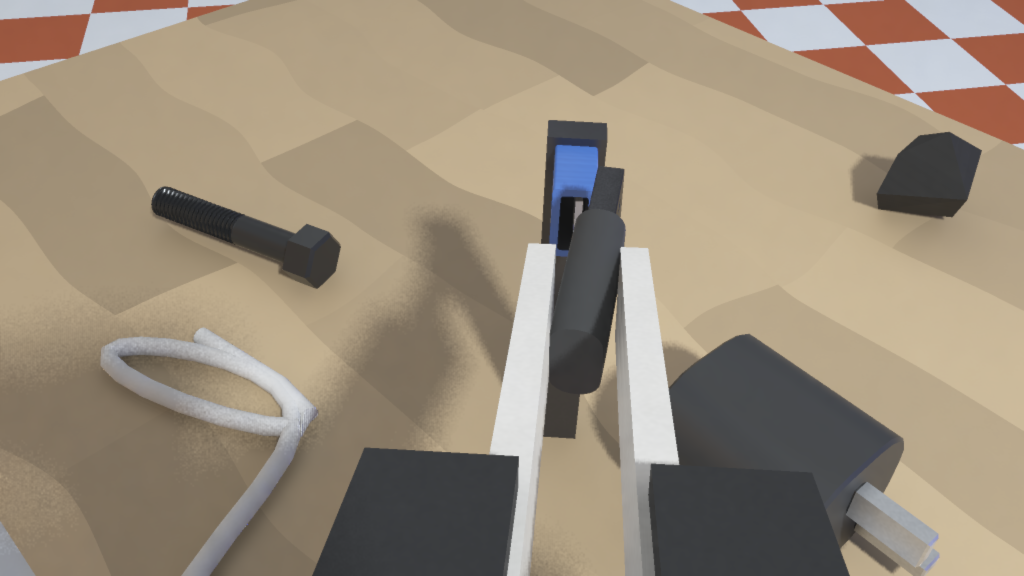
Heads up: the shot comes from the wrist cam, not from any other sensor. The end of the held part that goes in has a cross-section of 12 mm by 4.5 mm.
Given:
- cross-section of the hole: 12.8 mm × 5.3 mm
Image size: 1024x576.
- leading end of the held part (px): (609, 194)
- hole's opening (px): (572, 224)
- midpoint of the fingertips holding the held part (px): (585, 287)
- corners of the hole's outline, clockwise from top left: (560, 196), (589, 197), (584, 251), (556, 249)
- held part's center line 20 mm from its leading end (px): (592, 275)
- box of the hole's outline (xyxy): [556, 196, 589, 251]
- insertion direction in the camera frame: [0.06, -0.66, 0.75]
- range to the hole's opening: 17.7 cm
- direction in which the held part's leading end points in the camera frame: [0.20, -0.70, 0.68]
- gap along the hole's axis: 9 mm
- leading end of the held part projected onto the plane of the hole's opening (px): (608, 163)
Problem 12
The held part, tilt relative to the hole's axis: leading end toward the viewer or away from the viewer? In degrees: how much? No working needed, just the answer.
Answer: toward, 4°
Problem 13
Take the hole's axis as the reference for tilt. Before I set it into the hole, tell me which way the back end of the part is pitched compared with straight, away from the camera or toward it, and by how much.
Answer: Away from the camera by 4°
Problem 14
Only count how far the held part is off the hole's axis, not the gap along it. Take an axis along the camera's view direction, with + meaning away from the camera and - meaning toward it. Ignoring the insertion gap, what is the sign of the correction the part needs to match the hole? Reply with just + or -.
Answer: +
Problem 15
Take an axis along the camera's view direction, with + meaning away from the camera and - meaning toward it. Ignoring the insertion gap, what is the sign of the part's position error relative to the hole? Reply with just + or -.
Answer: -
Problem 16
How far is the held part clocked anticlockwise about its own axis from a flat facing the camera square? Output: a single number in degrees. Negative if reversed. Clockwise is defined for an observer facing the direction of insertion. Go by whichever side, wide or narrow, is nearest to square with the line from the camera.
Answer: 6
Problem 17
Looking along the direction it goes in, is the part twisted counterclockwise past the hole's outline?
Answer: Yes.
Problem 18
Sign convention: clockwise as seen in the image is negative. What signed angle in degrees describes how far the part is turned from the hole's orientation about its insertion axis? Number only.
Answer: 2
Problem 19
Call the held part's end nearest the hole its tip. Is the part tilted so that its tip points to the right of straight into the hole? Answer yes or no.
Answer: yes
